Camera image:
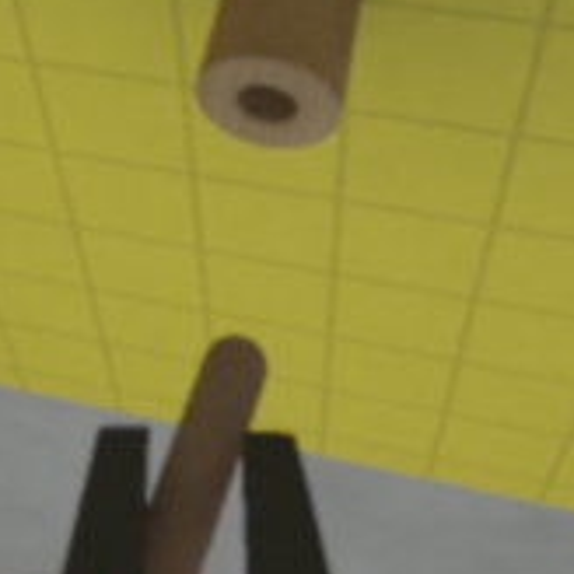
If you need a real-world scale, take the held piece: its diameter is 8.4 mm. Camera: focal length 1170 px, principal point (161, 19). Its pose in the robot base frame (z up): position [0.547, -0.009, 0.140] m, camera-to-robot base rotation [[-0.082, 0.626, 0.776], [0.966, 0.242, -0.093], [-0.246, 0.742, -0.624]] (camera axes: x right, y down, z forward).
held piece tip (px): (244, 340)
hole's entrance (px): (266, 106)
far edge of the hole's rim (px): (262, 123)
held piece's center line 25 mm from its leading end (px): (177, 530)
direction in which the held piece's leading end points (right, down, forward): [0.36, -0.71, 0.61]
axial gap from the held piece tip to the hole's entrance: 41.4 mm
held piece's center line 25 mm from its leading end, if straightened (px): (201, 538)
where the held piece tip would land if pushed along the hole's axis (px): (300, 88)
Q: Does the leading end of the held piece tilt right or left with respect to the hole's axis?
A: right
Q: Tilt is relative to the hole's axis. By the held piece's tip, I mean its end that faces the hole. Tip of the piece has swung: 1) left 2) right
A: 2
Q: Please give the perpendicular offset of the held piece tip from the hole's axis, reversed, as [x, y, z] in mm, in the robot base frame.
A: [6.5, -4.3, 0.0]
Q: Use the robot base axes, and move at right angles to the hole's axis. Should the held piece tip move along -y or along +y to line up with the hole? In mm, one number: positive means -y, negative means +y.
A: 4.3
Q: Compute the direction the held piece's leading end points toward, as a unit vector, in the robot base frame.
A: [0.00, 0.12, -0.99]
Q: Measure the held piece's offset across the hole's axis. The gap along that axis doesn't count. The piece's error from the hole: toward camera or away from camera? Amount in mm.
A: Toward camera, 6.4 mm.
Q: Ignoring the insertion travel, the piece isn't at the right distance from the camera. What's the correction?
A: Move it farther from the camera.
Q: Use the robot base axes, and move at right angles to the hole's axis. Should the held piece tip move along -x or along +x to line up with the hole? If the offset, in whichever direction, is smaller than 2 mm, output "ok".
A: +x
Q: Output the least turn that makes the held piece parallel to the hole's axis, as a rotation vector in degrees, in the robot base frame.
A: [-7, 0, 0]
